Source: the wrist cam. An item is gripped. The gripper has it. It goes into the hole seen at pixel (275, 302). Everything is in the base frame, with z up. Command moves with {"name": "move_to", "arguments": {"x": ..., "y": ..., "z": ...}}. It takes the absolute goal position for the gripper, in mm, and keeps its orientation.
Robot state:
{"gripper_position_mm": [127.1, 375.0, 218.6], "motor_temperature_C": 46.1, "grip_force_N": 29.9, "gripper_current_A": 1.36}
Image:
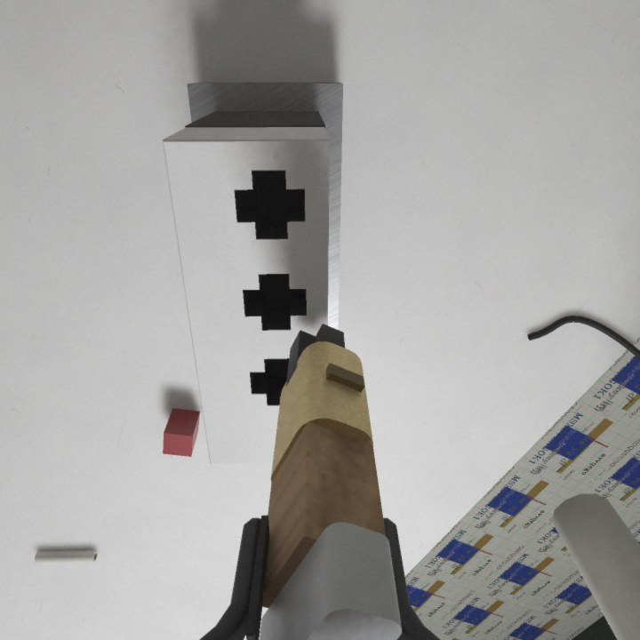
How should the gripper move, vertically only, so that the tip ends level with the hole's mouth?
{"name": "move_to", "arguments": {"x": 127.1, "y": 375.0, "z": 207.4}}

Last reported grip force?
29.9 N

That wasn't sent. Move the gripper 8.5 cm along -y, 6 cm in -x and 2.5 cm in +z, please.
{"name": "move_to", "arguments": {"x": 67.1, "y": 290.0, "z": 243.6}}
